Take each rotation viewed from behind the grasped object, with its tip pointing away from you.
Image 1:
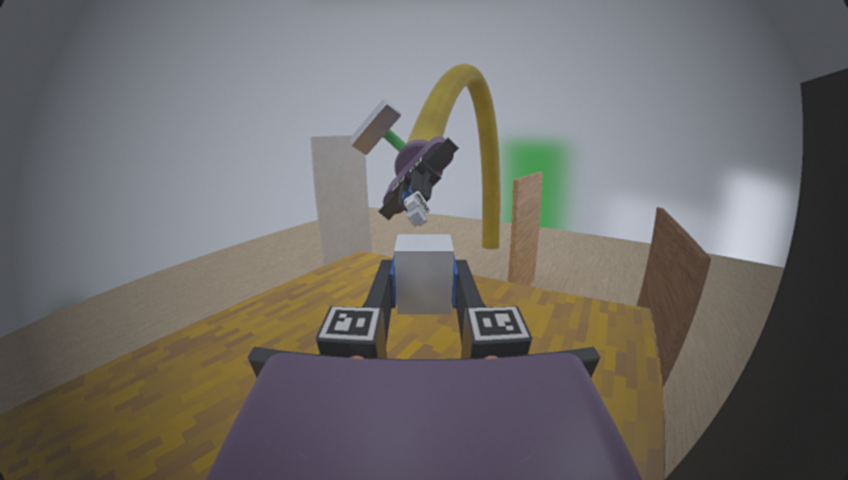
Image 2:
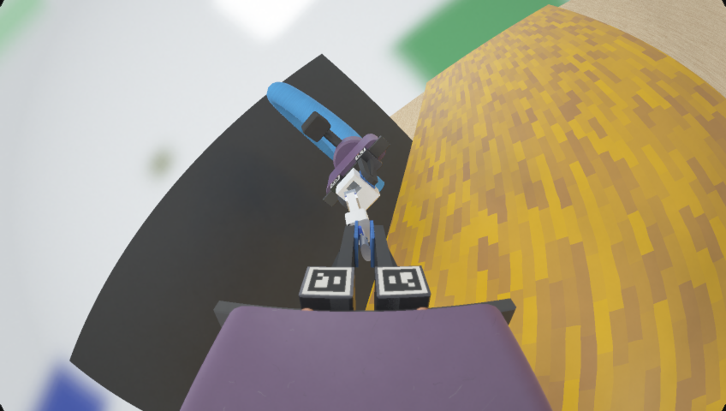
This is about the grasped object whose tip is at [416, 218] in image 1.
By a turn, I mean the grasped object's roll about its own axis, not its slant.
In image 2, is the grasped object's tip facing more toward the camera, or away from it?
Away
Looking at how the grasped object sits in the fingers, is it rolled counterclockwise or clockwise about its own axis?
Counterclockwise
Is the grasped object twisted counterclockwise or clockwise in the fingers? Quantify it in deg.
Counterclockwise, 13 degrees
